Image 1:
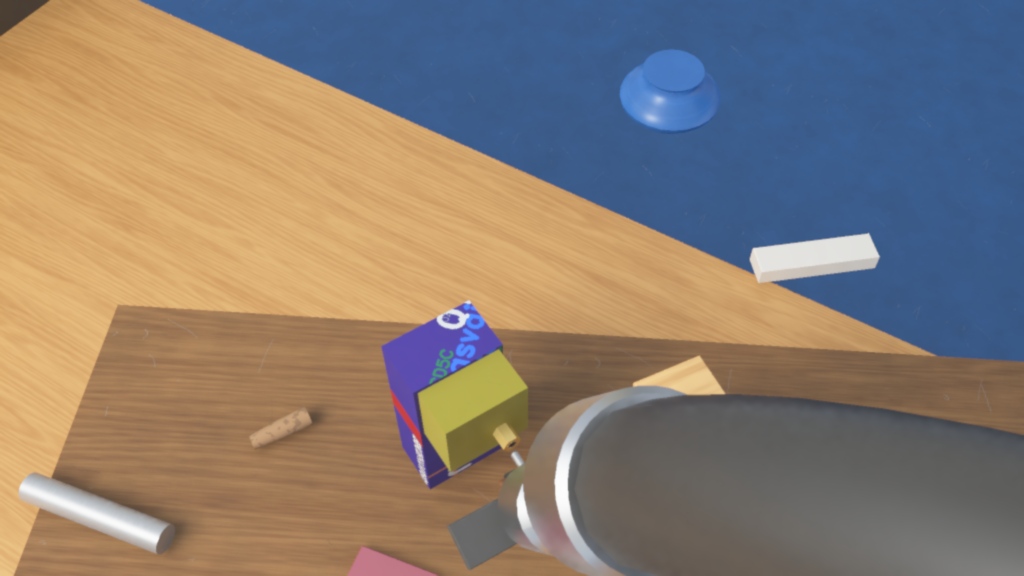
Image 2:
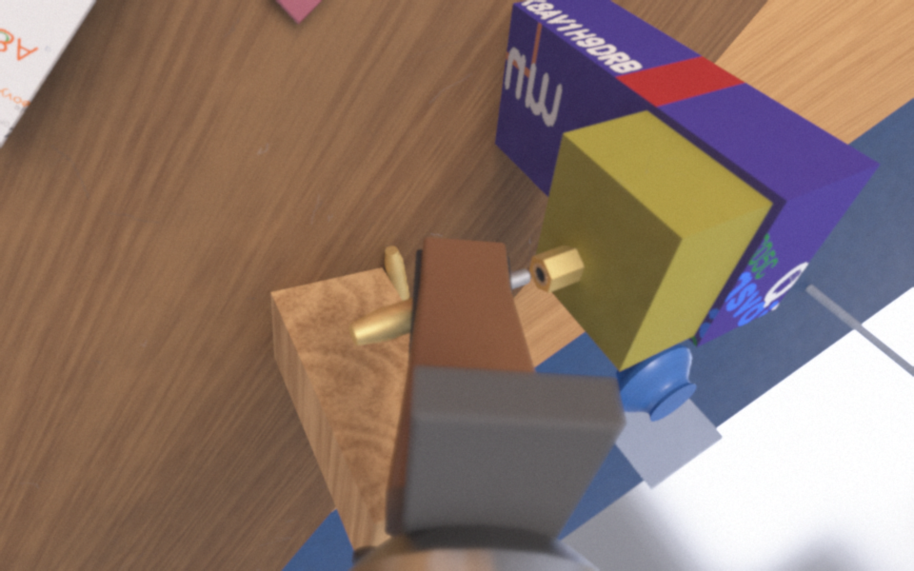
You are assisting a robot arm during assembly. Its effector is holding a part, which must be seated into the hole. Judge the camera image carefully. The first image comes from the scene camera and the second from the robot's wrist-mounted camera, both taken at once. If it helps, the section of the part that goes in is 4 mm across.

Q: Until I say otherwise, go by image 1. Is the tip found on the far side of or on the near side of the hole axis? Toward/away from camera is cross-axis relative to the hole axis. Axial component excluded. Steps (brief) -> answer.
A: Image 1: tip at [513, 453], hole at [512, 444]
Image 2: tip at [527, 275], hole at [540, 274]
Let g be the gap along the axis, d the offset away from image 1's camera, and s the offset to the right in image 1
s ≈ -1.9 mm
In image 1 it looks 3.9 mm out along the axis: 0.92 g + 0.4 d = 3.9
In image 2 it looks -1.0 mm across the axis (down is positive): -0.63 d + 0.78 s = -1.0
Solving: g = 4.6 mm, d = -0.8 mm
=> near side
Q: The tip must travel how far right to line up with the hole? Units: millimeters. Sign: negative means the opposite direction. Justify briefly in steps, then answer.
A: Tip at [513, 453], hole at [512, 444]
Gap along the axis ≈ 4.6 mm
Pushed straight in, it lands at [508, 446]
Its miss has a component of 3.7 px left
Scale that way ≈ 2.0 px/mm
Offset = 3.7 / 2.0 = 1.8 mm
=> +1.8
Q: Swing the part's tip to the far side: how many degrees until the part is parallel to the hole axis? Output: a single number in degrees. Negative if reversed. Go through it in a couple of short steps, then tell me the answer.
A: Tip at [513, 453]
10 mm back along its center line: [524, 468]
If it were straight, that would be at [524, 468]
The difference has a component of 0.1 px to the near side
At about 0.76 px/mm, that's 0.1 / 0.76 = 0.1 mm
Its tail end leans asin(0.1 / 10) = 1° that way, so its tip points to the far side
=> -1
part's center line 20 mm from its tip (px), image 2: [459, 298]
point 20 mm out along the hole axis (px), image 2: [473, 299]
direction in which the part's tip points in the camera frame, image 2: [0.87, -0.29, 0.40]
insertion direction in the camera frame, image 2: [0.87, -0.32, 0.37]
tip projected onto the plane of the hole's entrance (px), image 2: [542, 269]
